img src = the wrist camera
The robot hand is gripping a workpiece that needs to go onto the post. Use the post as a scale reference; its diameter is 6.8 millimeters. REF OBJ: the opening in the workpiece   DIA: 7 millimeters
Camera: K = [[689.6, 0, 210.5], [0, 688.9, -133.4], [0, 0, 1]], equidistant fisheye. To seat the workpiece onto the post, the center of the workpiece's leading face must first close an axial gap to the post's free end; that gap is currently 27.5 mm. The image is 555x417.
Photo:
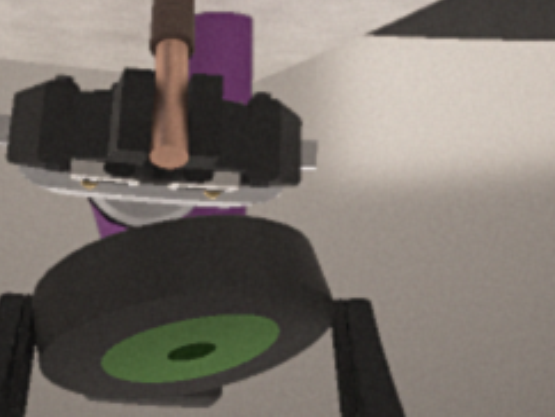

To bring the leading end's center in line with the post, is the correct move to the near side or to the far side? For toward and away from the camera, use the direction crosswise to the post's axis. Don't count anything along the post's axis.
far side
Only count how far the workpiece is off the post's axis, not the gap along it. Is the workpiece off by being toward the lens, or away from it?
Toward the lens, 3.0 mm.
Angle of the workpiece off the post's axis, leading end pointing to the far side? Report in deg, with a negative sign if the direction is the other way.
0
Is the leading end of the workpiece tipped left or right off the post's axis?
left
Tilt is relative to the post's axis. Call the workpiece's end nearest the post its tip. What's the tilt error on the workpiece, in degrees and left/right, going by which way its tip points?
12° left
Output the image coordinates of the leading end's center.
(175, 286)
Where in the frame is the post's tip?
(169, 157)
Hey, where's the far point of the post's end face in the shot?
(169, 168)
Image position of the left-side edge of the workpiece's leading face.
(33, 303)
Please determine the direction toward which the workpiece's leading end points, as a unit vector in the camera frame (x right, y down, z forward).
[-0.23, -0.48, 0.85]
